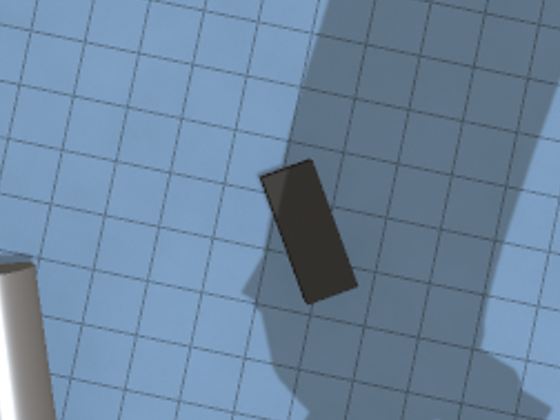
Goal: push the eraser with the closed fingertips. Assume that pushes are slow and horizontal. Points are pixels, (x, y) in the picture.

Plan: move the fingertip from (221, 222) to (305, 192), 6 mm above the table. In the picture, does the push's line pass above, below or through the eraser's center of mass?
Above it

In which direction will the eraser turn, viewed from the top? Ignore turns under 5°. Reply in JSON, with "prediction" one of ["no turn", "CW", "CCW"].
{"prediction": "CW"}
